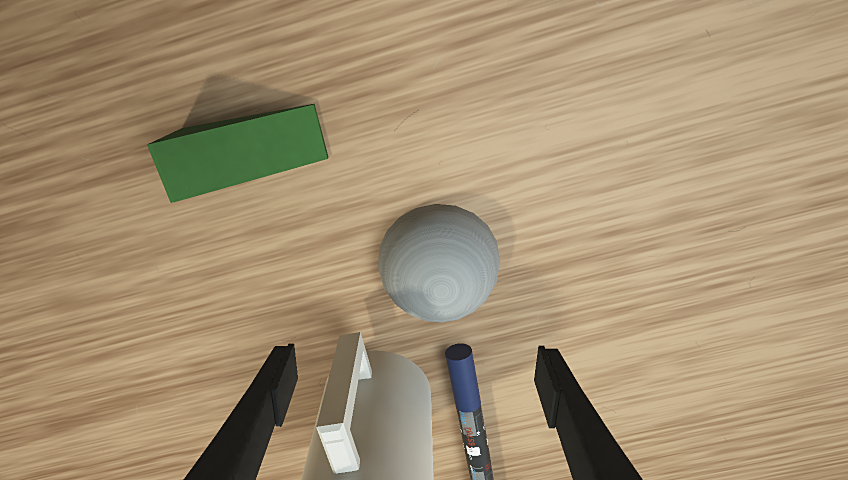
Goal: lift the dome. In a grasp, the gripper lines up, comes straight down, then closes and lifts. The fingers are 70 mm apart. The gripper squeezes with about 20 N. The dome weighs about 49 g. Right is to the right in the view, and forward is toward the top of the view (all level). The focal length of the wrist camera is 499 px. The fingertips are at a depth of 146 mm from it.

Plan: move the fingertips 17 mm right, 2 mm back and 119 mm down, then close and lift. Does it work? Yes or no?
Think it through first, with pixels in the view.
Open fingertips: (382, 216) and (519, 218)
Their height above the table: 14 mm
Way in: clear.
The fingers overlap it by 8 mm from their tips.
They only catch its edge, so the first finger pushes it aside.
Answer: No

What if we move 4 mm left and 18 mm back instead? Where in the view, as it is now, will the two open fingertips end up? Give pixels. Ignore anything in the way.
(290, 408) and (517, 410)

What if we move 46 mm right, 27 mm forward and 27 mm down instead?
(451, 239) and (668, 241)

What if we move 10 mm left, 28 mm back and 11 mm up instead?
(264, 462) and (501, 463)

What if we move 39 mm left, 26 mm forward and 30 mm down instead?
(188, 236) and (403, 238)

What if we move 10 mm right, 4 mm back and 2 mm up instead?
(329, 374) and (568, 376)

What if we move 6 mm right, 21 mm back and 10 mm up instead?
(318, 439) and (558, 440)

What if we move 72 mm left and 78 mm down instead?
(171, 247) and (333, 249)

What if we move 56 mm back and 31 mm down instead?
(329, 428) and (506, 429)
